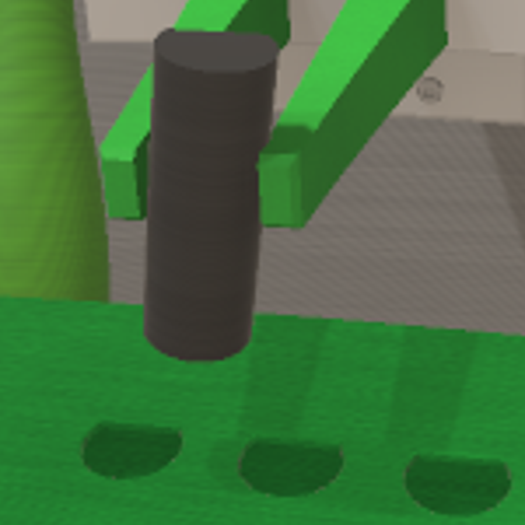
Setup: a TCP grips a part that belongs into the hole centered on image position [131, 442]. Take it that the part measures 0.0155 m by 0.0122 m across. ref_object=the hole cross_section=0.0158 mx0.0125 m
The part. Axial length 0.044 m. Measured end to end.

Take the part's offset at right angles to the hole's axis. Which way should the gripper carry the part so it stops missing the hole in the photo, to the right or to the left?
It should carry it to the left.

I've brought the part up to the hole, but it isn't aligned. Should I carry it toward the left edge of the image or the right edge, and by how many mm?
The left edge, 12.5 mm

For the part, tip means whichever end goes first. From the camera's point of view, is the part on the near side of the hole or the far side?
The near side.

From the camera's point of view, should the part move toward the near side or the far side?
Toward the far side.

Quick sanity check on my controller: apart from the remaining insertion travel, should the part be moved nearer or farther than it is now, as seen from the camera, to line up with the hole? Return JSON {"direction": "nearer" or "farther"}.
{"direction": "farther"}

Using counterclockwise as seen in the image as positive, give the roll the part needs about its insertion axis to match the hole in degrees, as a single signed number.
-14

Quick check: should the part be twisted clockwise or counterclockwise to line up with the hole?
clockwise

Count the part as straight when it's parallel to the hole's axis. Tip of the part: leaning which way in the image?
Left

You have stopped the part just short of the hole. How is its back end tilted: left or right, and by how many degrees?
Right, 10°

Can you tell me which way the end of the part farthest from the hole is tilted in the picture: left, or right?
Right
